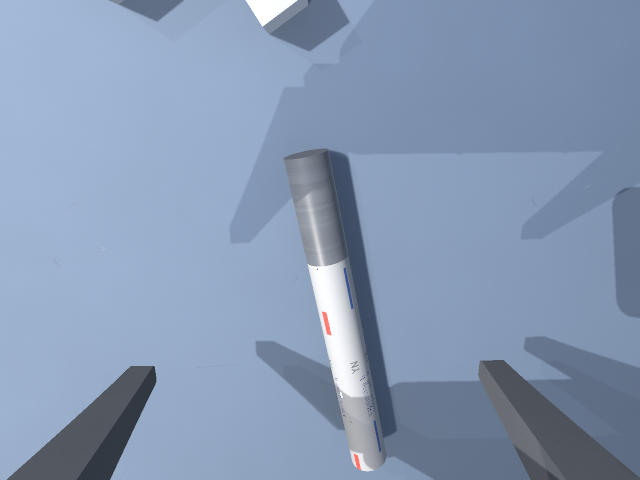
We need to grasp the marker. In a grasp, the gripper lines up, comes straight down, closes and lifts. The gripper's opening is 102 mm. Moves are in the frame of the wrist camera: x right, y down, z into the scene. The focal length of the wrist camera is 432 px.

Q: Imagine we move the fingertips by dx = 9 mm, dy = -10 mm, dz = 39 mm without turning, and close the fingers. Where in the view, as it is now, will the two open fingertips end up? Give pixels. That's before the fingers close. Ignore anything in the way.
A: (214, 318) and (465, 314)

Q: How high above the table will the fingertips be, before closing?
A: 6 mm

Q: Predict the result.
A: It's held firmly, and lifts cleanly.
